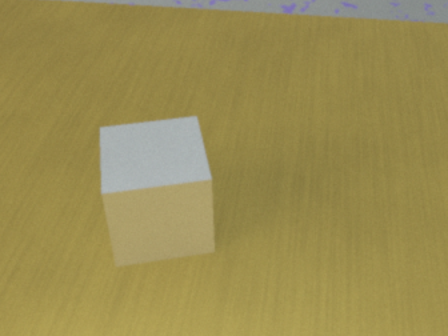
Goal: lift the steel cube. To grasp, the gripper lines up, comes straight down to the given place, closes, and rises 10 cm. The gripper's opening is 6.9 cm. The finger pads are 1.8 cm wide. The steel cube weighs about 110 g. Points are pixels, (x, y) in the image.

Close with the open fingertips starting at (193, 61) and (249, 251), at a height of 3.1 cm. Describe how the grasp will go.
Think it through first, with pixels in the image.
Way in: clear.
Between the pads: nothing. They close 0.6 cm short of it.
Answer: The fingers miss it, and close on air.
